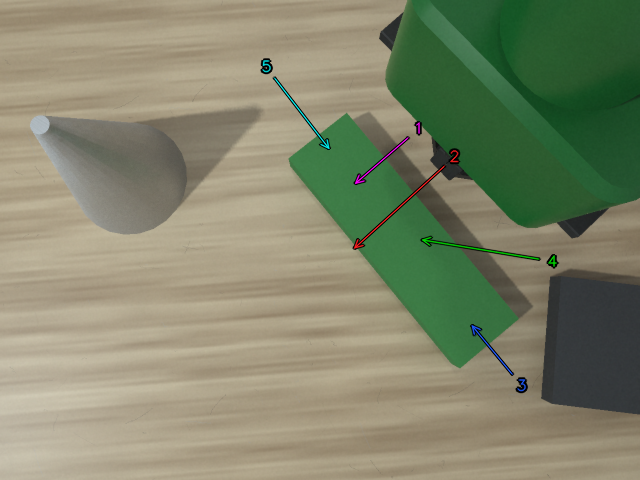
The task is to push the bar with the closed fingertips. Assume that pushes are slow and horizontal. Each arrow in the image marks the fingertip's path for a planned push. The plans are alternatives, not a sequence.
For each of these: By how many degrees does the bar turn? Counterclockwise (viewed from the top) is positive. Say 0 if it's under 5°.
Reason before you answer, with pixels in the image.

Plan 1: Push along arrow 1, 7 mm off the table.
Center of mass: (399, 238)
Path: (408, 137) to (355, 183)
Looking along the push, its line passes 37 mm right of the center of mass.
Pushing on the right turns it counterclockwise.
Answer: 16

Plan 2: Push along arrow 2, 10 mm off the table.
Center of mass: (399, 238)
Path: (444, 166) to (354, 247)
Looking along the push, its line passes 12 mm right of the center of mass.
Pushing on the right turns it counterclockwise.
Answer: 32
